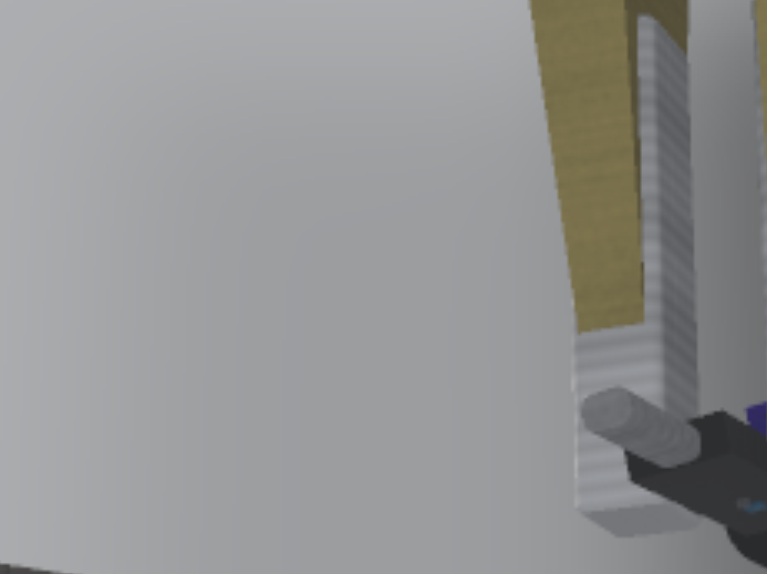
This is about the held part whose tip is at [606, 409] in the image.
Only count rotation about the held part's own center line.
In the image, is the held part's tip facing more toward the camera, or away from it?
Toward
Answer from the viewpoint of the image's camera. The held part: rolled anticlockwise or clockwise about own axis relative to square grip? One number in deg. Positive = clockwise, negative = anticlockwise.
-8.7
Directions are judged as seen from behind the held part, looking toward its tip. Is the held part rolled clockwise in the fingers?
Yes
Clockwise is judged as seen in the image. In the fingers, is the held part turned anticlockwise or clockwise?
Anticlockwise
